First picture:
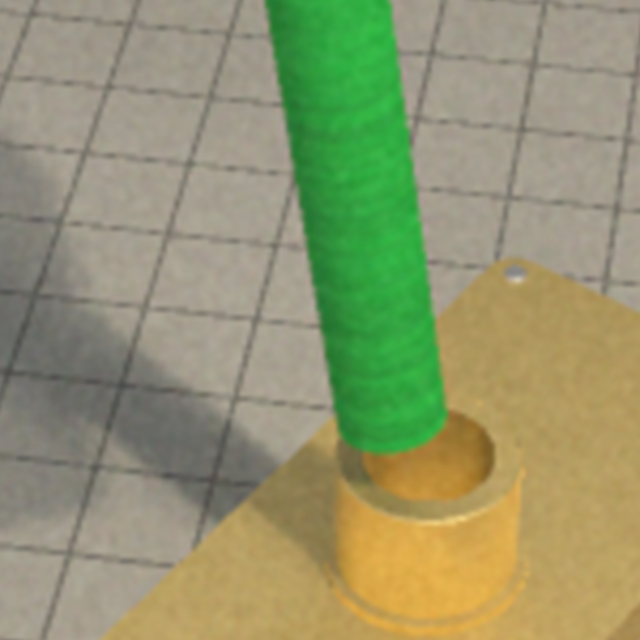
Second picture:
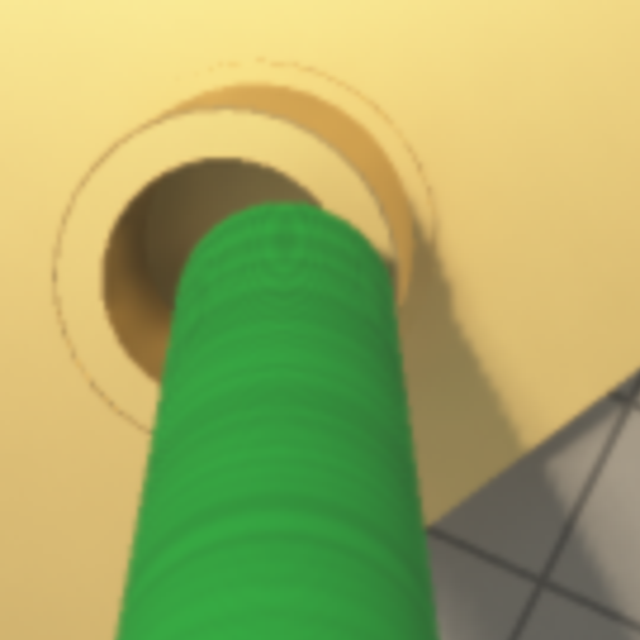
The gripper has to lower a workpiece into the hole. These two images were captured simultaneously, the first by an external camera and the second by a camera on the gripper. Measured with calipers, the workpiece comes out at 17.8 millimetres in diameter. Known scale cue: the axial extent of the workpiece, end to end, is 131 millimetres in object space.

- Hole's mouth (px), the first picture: (428, 453)
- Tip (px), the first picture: (391, 418)
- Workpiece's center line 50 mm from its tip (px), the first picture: (351, 158)
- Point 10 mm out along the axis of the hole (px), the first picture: (430, 409)
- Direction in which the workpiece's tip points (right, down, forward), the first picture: [0.13, 0.76, 0.64]
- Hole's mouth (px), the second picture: (225, 283)
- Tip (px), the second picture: (285, 307)
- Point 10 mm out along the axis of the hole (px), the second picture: (208, 304)
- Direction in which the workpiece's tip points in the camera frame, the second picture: [0.00, -0.31, 0.95]
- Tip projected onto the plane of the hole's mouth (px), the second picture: (297, 287)
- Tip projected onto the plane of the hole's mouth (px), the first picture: (391, 459)
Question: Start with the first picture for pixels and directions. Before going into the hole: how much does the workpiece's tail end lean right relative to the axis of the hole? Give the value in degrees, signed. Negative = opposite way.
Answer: -7.6
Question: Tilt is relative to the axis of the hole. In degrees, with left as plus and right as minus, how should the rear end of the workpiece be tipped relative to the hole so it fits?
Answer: -7.6°
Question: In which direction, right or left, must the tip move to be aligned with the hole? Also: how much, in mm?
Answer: Right, 6.1 mm
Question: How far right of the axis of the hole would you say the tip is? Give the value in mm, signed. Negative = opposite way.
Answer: -6.1
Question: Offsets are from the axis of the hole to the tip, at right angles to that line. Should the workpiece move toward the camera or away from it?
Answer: away
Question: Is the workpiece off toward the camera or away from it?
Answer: toward
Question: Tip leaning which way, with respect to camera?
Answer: Toward the camera.
